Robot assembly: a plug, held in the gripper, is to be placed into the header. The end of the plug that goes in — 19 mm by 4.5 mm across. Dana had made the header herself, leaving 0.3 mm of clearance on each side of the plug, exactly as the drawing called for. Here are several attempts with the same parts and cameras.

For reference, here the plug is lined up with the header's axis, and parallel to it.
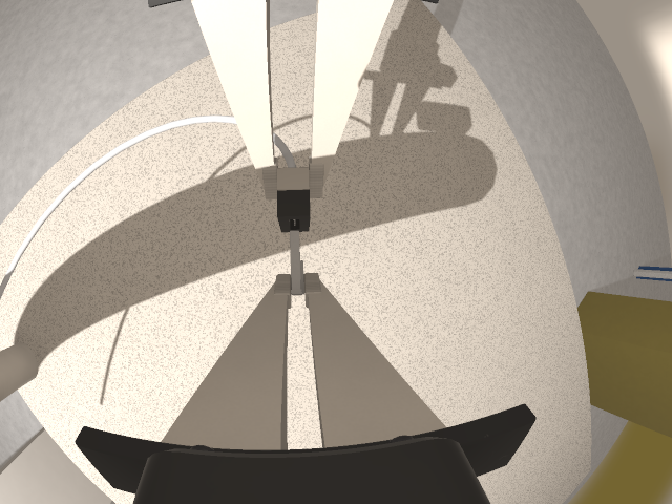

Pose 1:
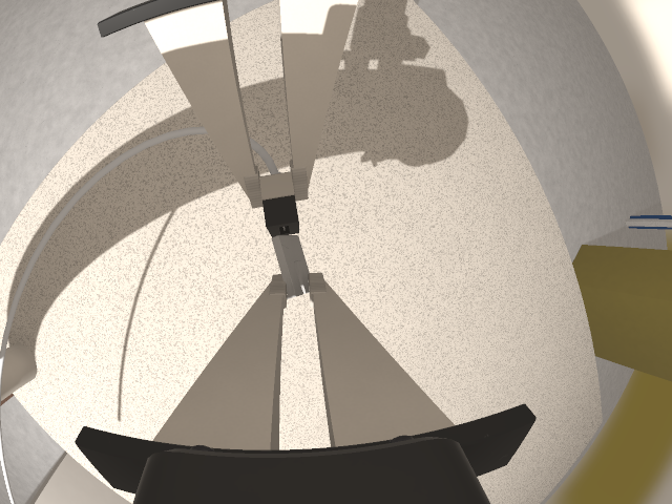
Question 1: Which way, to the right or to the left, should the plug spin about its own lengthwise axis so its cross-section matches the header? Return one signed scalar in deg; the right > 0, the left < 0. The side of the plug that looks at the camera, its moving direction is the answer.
31
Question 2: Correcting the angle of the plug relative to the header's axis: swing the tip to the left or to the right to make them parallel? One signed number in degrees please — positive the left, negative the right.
-7
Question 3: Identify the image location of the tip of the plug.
(285,236)

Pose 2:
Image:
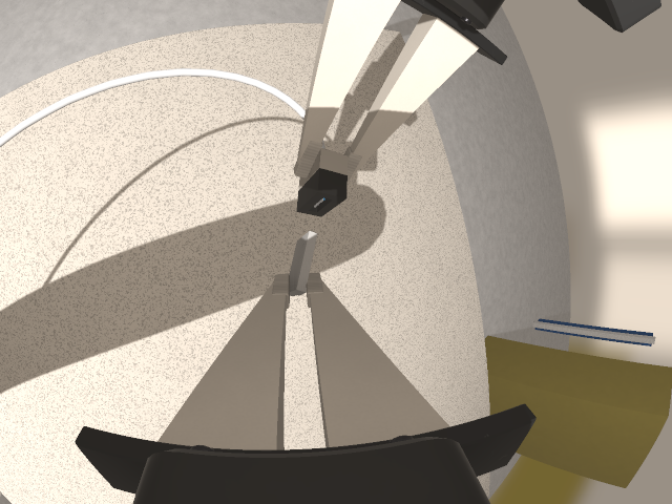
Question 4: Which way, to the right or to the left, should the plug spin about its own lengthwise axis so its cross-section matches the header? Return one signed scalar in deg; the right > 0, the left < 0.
1
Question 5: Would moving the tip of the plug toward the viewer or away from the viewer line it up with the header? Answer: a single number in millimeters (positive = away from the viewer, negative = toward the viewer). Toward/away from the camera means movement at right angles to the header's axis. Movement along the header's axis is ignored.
-3
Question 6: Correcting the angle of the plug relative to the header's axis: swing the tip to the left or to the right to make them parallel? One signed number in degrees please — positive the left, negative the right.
8
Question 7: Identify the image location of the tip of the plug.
(306,237)

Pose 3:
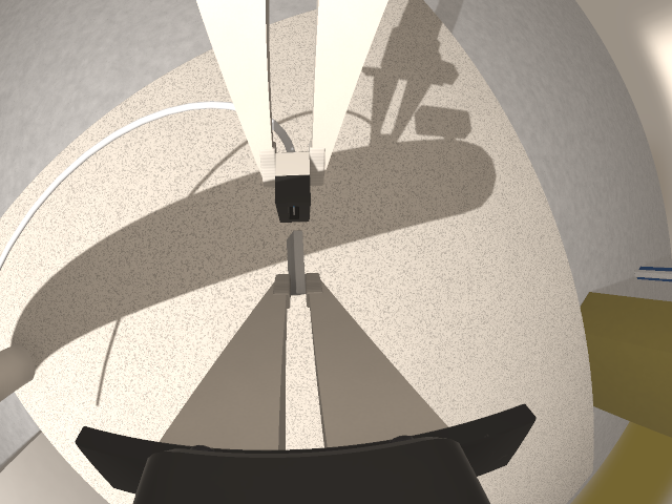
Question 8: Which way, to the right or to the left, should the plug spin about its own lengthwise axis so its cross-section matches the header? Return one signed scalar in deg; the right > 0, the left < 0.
-13
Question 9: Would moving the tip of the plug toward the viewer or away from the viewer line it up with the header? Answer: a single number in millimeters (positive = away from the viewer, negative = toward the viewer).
-10
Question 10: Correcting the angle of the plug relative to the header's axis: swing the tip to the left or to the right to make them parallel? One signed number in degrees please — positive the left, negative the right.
-1
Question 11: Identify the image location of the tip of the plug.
(294,235)

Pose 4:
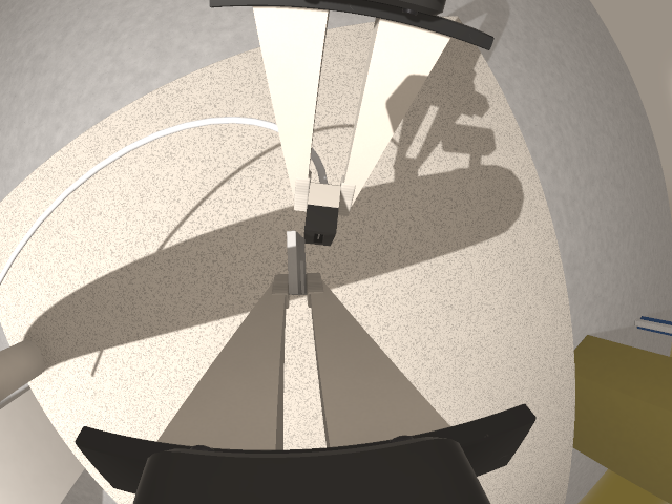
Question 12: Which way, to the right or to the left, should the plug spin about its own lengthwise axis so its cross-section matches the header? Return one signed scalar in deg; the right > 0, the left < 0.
13
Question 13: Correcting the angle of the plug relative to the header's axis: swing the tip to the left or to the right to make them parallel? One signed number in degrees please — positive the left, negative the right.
-9
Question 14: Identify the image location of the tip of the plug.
(296,235)

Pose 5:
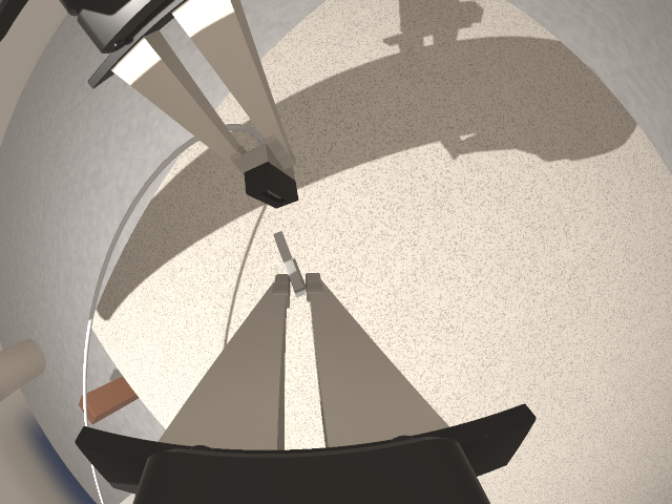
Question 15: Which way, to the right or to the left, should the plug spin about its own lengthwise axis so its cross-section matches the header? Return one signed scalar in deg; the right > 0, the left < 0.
-27
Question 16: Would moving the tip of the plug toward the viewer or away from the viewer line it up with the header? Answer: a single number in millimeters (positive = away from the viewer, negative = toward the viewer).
2
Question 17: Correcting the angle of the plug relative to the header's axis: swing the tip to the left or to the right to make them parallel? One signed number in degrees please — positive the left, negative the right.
-11
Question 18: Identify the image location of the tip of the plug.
(279,238)

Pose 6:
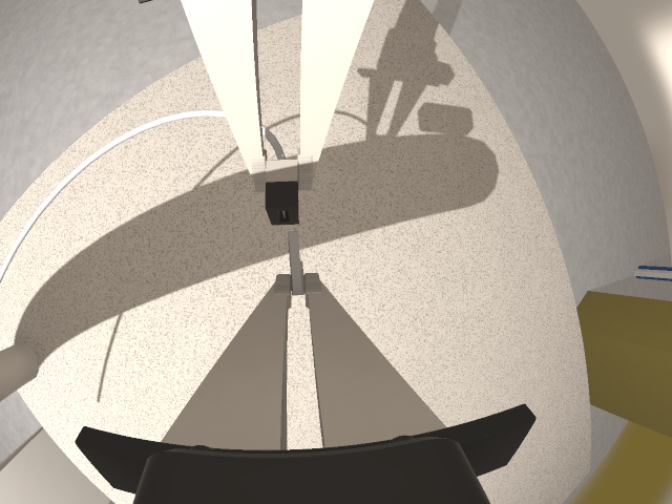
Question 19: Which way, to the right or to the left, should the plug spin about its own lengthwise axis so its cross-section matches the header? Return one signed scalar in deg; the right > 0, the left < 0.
-3
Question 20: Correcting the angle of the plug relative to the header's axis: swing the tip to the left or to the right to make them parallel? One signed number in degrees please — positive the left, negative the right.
-3
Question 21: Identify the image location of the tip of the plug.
(292,235)

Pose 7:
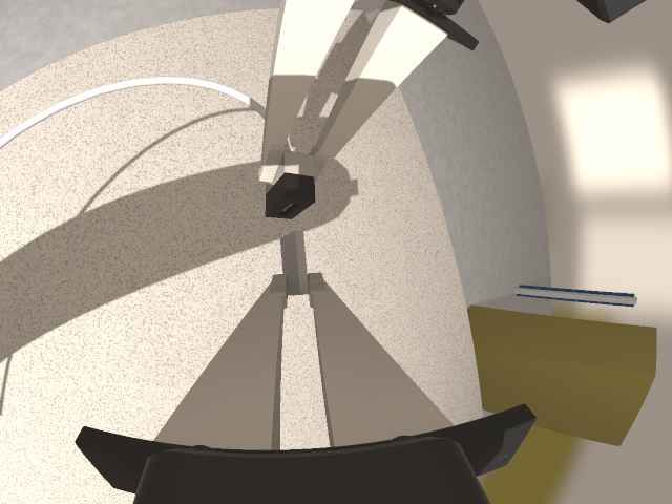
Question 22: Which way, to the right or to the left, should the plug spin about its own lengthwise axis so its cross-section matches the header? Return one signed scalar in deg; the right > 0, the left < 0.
-3
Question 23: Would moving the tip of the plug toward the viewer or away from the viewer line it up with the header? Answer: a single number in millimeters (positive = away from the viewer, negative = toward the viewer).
-2
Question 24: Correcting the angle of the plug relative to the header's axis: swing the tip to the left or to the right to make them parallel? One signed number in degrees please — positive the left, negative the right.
-3
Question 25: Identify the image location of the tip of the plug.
(291,235)
